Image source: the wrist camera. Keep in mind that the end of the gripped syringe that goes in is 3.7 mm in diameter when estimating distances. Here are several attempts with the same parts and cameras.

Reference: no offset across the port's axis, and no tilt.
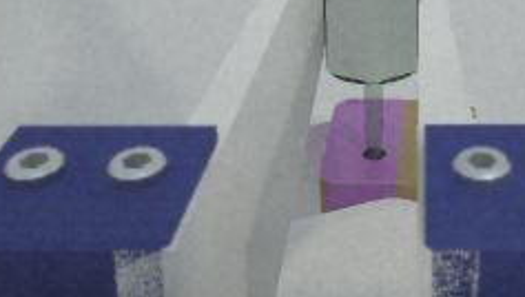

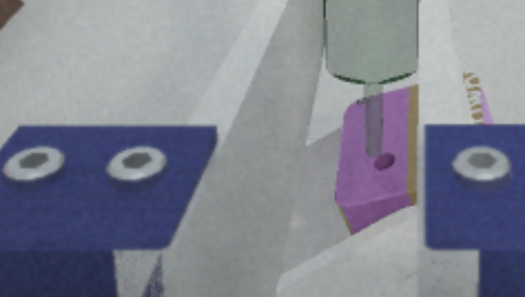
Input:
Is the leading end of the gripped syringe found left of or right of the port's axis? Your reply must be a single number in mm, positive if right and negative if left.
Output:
-1.2
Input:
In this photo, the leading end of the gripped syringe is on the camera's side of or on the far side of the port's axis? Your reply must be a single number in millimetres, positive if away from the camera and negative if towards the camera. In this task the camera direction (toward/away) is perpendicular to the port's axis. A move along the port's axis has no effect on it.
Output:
-0.7
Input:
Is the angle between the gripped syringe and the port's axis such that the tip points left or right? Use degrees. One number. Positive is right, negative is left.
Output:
-19
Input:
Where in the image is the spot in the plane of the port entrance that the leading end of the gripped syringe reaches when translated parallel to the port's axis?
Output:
[379, 166]
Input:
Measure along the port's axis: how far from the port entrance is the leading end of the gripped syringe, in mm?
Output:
3.2 mm

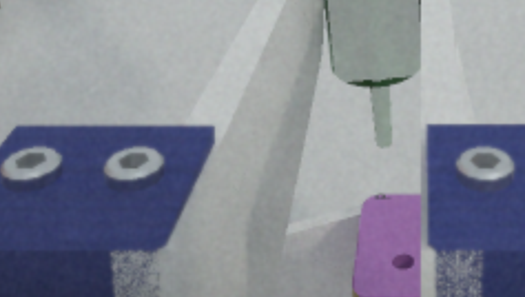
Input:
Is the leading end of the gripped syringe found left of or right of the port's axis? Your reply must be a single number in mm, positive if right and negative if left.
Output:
-2.8
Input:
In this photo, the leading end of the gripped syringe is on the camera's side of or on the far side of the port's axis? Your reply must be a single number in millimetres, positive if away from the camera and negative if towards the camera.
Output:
+1.6
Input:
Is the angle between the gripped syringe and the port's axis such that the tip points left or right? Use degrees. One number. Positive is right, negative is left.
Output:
+2
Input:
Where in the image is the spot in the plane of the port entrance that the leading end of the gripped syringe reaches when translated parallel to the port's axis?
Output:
[388, 256]
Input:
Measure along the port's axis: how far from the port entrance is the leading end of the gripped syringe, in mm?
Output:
25.0 mm

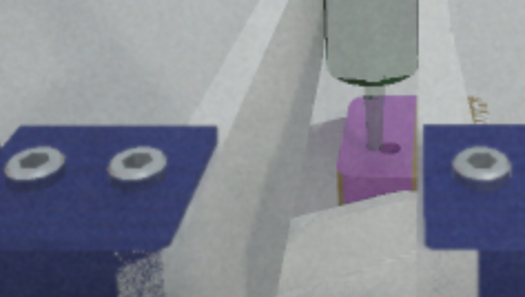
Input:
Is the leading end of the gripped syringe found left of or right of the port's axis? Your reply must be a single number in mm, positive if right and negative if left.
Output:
-2.7
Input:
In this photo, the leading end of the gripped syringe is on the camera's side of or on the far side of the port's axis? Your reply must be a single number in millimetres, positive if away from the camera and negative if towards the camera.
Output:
-2.5
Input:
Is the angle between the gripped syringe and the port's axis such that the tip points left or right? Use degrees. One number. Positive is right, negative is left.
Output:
0
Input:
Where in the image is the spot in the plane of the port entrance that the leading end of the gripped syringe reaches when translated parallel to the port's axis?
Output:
[375, 155]
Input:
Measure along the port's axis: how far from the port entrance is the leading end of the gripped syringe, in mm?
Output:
1.8 mm
